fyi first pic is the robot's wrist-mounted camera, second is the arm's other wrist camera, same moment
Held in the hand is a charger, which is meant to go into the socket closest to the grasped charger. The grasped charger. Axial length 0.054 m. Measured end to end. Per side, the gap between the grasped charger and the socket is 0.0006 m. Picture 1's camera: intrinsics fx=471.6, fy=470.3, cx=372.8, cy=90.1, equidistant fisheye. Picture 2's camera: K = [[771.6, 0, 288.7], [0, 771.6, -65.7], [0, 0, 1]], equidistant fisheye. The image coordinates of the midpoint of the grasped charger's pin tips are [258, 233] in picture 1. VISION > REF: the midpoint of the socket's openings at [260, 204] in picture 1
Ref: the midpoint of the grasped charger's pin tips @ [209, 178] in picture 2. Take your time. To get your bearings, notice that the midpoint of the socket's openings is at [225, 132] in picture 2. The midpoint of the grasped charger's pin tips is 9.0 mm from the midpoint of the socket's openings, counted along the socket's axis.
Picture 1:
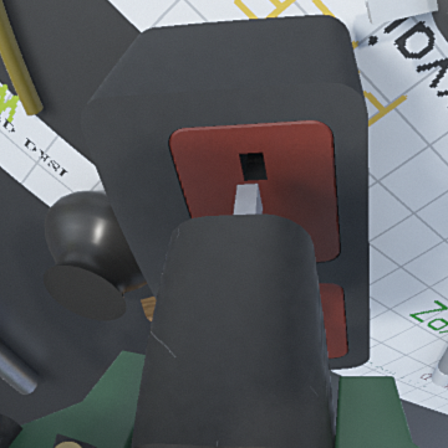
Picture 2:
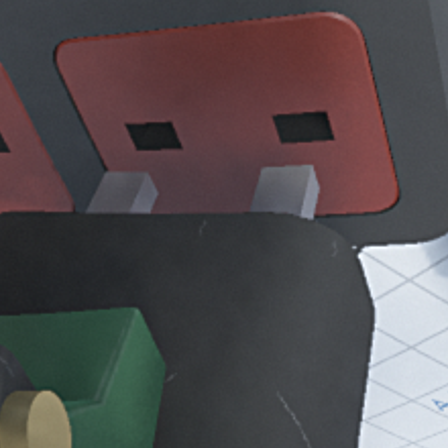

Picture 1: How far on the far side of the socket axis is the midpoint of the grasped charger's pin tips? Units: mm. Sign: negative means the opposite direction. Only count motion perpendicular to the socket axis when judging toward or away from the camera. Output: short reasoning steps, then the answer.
Picture 1: leading end at [258, 233], socket at [260, 204]
Picture 2: leading end at [209, 178], socket at [225, 132]
Let g be the gap along the axis, d the offset away from picture 1's camera, and s the offset to the right in picture 1
s ≈ 0.0 mm
In picture 1 it looks 6.1 mm out along the axis: 0.68 g + 0.73 d = 6.1
In picture 2 it looks 0.0 mm across the axis (right is positive): -0.94 d + 0.34 s = 0.0
Solving: g = 9.0 mm, d = 0.0 mm
Answer: 0.0

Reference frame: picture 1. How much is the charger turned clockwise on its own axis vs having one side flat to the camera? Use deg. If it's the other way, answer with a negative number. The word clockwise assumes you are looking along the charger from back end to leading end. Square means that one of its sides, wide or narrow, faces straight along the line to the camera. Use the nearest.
-11

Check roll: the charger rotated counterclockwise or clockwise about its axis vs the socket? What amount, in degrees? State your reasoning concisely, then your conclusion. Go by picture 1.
Across its leading end, its midline runs from [249, 233] to [268, 232]
Matched to the socket, that would run from [249, 233] to [268, 232]
So it's rolled about 0°
Answer: 0°
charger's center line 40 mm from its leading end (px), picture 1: [253, 409]
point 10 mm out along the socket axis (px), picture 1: [258, 236]
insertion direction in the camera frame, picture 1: [-0.13, -0.48, 0.87]
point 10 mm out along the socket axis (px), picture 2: [206, 183]
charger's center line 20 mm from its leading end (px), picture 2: [163, 302]
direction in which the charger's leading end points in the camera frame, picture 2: [0.18, -0.46, 0.87]
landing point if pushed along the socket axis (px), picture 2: [225, 133]
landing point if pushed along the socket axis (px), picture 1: [260, 204]
